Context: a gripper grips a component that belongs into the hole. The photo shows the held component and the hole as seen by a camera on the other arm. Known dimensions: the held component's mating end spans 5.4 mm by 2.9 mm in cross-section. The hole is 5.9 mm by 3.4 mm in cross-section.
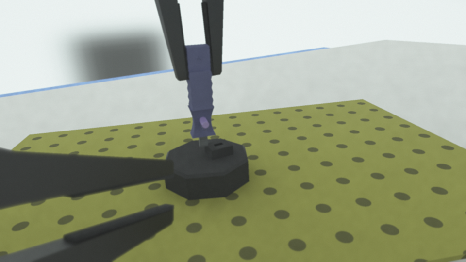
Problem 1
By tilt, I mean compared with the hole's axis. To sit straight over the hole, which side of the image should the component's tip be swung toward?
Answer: Right
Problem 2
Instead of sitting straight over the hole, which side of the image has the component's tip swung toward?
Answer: Left
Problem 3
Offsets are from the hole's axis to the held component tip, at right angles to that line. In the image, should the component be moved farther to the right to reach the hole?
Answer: Yes
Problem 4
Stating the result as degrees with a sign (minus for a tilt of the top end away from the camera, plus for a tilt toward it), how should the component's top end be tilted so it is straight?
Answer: -4°
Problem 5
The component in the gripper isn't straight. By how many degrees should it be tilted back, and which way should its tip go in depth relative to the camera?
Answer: 4°, tip toward the camera
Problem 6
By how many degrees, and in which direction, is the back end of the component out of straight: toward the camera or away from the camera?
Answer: 4°, toward the camera
